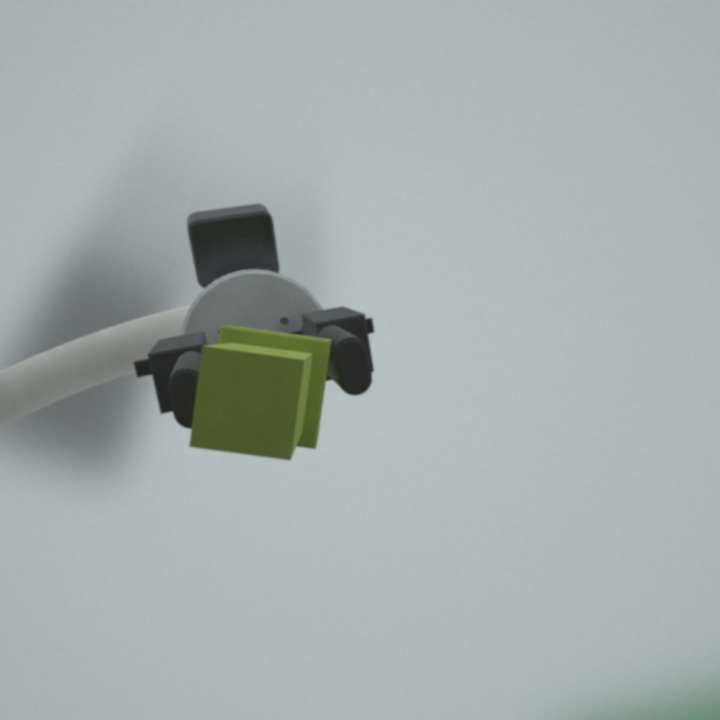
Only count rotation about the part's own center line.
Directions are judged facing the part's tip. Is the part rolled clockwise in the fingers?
yes
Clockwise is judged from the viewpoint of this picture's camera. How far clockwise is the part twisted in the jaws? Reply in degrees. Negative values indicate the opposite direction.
18
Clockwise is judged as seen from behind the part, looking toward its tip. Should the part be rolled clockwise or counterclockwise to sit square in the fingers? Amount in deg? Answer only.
clockwise, 18°
